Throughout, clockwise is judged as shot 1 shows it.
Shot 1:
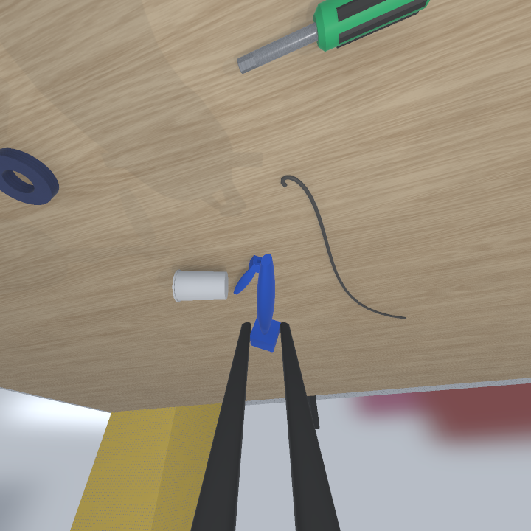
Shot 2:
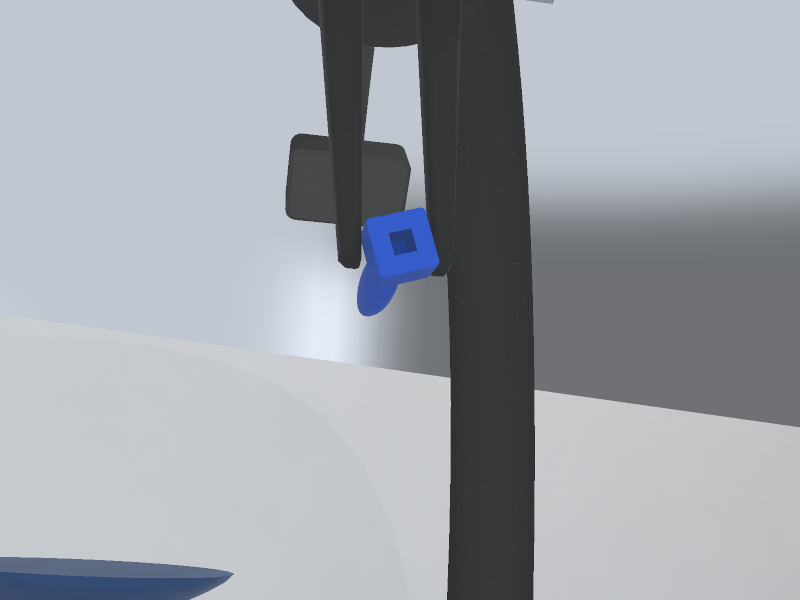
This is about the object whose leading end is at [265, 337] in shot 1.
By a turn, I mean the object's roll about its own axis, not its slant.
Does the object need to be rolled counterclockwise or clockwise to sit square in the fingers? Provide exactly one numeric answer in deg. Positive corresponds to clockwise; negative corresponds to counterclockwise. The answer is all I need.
-18.0
